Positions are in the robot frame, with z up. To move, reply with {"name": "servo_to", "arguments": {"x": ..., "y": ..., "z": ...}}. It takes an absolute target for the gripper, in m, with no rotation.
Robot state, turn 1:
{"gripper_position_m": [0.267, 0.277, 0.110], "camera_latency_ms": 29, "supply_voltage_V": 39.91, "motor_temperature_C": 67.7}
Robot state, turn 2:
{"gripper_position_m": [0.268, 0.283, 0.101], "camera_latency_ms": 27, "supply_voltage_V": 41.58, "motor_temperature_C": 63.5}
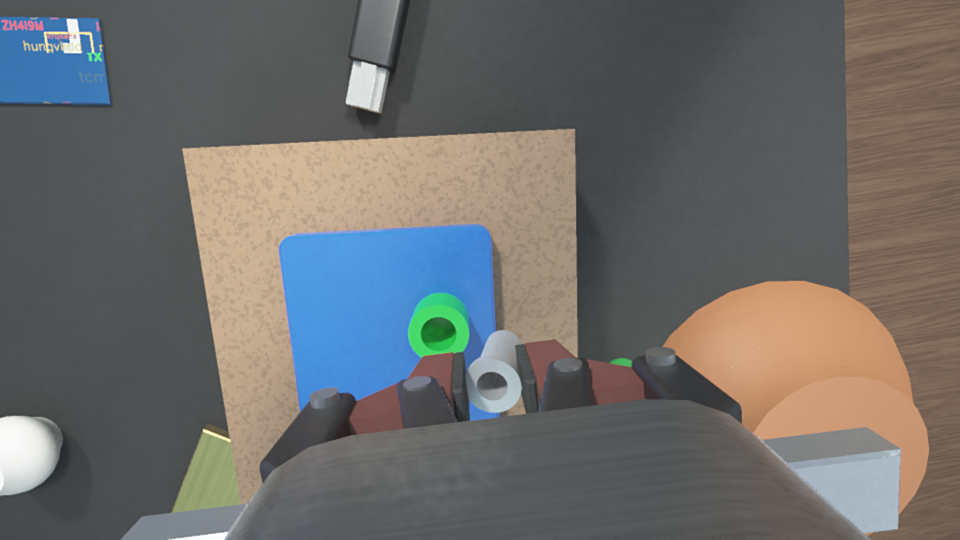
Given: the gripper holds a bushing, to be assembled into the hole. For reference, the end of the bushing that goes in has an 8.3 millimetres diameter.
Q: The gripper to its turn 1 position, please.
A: {"name": "servo_to", "arguments": {"x": 0.267, "y": 0.277, "z": 0.110}}
